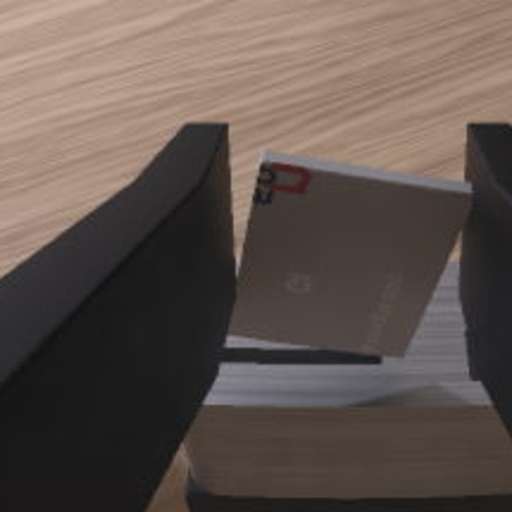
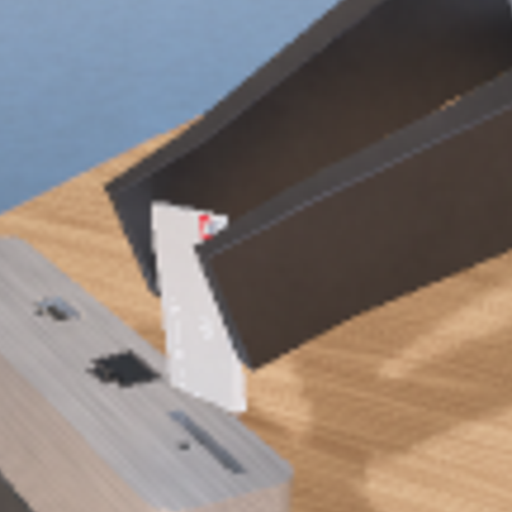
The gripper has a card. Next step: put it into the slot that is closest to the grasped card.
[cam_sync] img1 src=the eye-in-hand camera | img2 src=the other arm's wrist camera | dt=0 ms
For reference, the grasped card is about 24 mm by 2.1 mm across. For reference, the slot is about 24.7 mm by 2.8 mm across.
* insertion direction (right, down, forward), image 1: [0.00, 0.80, 0.60]
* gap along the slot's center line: 6.1 mm

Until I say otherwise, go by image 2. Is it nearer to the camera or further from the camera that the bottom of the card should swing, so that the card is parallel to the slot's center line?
further

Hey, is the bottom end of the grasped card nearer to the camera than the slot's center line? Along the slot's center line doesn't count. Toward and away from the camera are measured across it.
no

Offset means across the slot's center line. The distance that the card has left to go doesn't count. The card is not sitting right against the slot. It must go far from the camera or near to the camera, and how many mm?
Near to the camera, by 3.7 mm.
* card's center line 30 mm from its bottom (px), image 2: [187, 222]
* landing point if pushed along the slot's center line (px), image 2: [207, 430]
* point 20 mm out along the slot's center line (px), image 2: [204, 331]
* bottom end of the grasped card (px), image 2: [207, 398]
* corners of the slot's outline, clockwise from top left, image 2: [166, 412], [180, 409], [248, 471], [234, 474]
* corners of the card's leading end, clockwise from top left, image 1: [228, 323], [402, 347], [402, 359], [226, 336]
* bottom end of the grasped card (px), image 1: [316, 342]
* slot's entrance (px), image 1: [294, 356]
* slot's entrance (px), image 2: [206, 440]
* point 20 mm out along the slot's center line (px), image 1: [287, 262]
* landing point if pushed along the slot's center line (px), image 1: [317, 368]

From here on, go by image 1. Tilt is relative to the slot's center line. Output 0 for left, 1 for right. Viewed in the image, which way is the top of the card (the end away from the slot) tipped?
1

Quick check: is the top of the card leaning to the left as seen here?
No.
